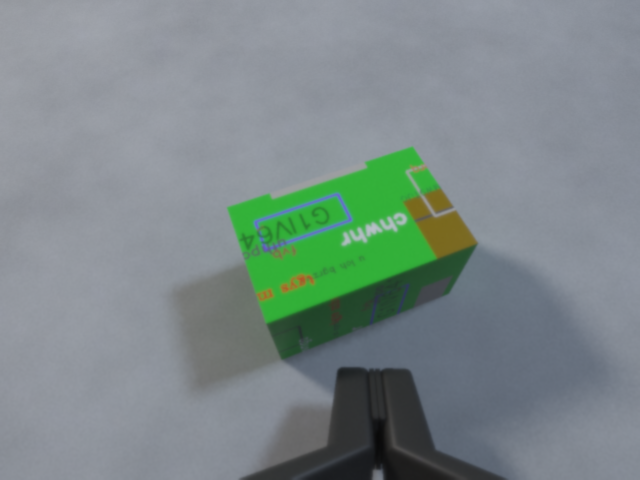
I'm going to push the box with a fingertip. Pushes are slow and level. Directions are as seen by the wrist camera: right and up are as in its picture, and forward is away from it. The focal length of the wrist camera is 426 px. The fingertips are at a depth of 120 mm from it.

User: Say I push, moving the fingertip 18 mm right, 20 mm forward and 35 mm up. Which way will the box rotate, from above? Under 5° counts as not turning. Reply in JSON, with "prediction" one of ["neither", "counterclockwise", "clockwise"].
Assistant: {"prediction": "counterclockwise"}

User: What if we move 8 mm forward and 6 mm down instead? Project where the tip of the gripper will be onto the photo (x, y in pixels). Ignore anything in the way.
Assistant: (369, 403)

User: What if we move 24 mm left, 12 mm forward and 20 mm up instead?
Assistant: (289, 314)
